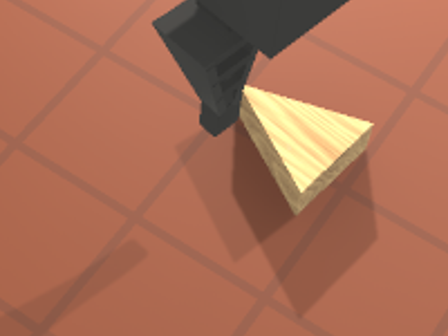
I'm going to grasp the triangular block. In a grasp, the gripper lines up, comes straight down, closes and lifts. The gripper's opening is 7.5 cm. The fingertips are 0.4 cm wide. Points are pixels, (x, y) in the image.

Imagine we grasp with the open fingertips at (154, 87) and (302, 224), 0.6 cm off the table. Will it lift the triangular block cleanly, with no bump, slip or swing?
No
